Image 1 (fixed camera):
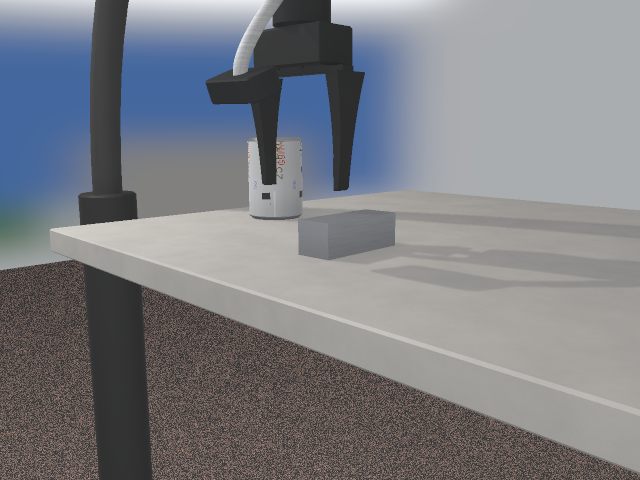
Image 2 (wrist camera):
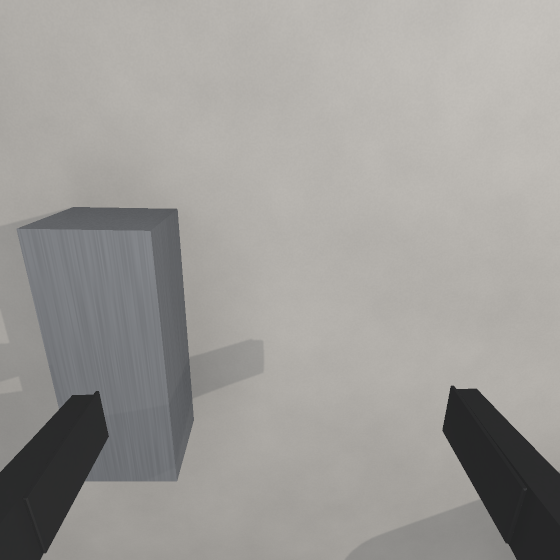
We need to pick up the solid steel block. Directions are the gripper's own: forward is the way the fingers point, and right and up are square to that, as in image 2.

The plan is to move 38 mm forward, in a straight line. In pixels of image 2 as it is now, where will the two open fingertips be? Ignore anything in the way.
(145, 344) and (404, 341)

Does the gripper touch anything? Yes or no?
Yes

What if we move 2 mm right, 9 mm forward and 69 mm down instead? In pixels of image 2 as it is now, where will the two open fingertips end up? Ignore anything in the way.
(151, 545) and (412, 540)

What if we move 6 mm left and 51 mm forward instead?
(140, 327) and (378, 324)
